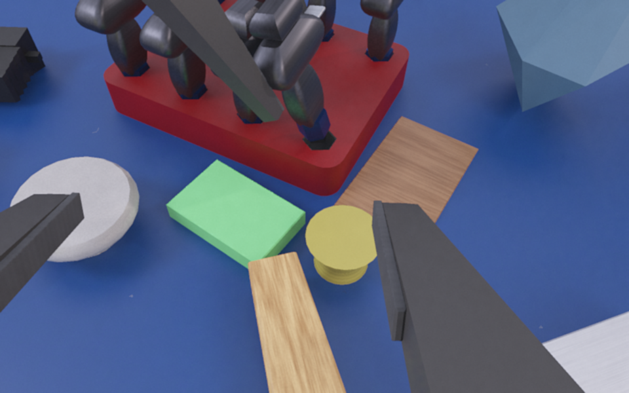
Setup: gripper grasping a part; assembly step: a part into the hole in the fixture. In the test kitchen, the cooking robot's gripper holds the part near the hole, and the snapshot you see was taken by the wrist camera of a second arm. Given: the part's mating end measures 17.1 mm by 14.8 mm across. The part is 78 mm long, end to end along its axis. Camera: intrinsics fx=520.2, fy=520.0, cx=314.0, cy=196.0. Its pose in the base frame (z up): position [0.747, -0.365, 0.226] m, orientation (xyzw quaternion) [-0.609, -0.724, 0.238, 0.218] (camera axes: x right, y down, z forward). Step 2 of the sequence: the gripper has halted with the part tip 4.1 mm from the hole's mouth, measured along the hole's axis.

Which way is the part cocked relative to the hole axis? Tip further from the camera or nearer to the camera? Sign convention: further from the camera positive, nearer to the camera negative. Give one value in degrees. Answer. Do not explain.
1
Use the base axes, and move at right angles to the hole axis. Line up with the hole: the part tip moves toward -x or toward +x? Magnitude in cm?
+x, 0.1 cm
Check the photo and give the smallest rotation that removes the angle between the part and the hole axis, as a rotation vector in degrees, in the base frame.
[-15, -3, 0]
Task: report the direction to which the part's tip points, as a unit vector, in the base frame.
[-0.05, 0.26, -0.96]
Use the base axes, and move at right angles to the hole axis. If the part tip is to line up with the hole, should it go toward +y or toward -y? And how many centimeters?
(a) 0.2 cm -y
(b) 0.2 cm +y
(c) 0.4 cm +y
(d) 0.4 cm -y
b
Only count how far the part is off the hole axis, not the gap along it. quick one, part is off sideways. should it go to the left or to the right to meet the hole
to the right
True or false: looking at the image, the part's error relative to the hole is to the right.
False
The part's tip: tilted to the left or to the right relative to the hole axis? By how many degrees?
Right, 15°
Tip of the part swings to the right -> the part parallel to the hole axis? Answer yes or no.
No
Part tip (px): [316, 132]
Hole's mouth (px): [319, 139]
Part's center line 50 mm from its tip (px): [290, 57]
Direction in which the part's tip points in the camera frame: [0.24, 0.58, 0.78]
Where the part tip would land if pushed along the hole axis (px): [316, 137]
